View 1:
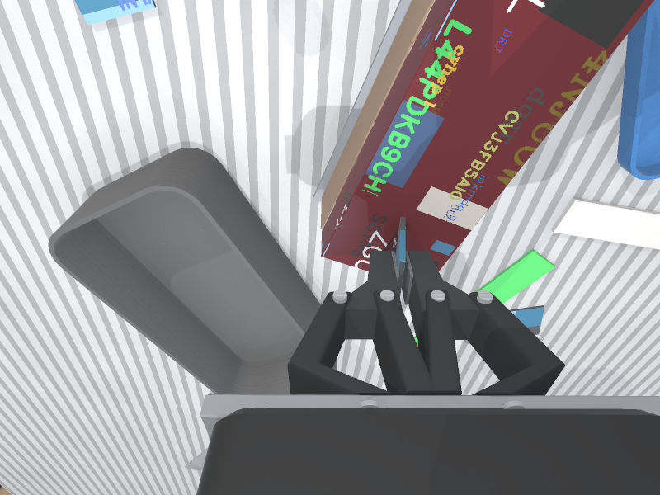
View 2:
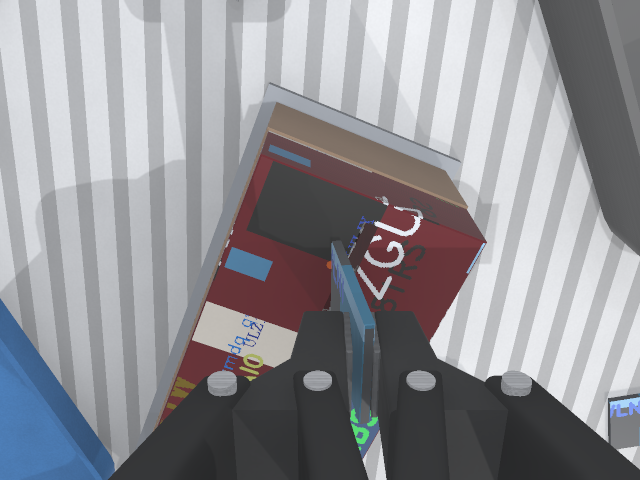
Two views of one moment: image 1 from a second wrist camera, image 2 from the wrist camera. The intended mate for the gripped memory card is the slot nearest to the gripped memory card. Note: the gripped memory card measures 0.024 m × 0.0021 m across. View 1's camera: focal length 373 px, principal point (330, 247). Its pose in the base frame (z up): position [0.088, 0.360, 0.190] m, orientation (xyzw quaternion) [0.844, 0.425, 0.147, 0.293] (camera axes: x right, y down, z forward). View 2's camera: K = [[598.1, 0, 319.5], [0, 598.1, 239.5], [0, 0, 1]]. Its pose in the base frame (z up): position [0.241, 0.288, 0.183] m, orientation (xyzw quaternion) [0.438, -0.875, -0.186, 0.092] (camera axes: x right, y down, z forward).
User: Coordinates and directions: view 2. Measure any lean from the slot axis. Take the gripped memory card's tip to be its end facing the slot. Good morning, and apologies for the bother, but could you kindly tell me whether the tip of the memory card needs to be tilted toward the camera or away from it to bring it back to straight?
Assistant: Away
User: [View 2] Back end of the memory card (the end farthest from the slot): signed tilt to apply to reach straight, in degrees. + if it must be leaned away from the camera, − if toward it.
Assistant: -5°
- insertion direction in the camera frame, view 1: [0.00, -0.62, 0.79]
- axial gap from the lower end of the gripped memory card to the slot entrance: 1 mm
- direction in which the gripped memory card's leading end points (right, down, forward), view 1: [0.16, -0.55, 0.82]
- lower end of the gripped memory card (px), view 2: (335, 285)
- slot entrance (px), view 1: (391, 244)
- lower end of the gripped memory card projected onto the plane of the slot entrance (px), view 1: (399, 239)
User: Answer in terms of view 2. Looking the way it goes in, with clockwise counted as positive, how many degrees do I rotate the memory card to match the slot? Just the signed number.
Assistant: +22
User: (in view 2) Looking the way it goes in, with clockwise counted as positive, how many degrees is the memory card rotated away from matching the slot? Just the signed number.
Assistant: -22
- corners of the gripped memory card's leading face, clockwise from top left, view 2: (331, 240), (340, 239), (338, 327), (330, 327)
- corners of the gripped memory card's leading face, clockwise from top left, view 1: (400, 216), (405, 216), (399, 262), (394, 262)
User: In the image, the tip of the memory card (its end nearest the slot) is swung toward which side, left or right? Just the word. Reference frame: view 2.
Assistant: left
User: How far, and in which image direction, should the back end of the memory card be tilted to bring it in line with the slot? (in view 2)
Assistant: 9° to the left
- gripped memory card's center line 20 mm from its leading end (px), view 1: (399, 267)
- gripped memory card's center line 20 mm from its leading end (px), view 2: (353, 337)
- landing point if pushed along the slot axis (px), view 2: (335, 283)
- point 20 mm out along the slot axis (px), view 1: (397, 275)
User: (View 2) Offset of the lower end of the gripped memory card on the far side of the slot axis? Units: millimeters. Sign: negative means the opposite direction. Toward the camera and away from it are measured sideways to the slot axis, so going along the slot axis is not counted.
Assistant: 3
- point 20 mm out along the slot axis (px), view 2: (353, 315)
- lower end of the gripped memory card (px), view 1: (399, 240)
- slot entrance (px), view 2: (348, 271)
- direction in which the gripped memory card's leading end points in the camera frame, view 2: [-0.16, -0.47, 0.87]
